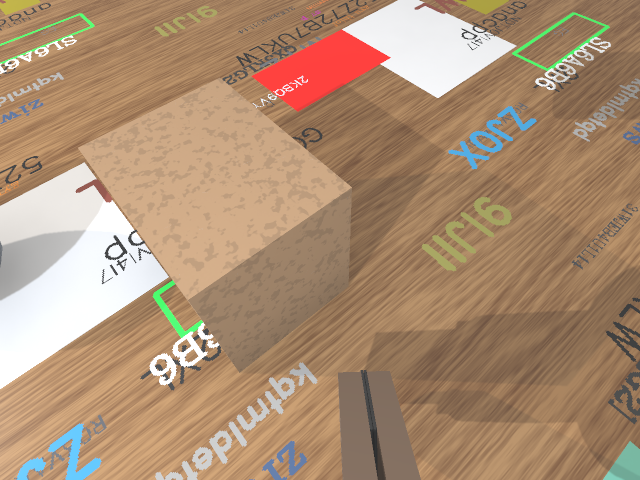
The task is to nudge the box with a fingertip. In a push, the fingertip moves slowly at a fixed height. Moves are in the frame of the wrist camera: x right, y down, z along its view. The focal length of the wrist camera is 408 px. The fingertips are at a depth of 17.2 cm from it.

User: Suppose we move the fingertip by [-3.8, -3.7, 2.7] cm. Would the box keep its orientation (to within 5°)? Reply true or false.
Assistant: true

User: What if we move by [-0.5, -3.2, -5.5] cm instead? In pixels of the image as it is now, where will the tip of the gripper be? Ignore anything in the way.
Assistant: [368, 352]
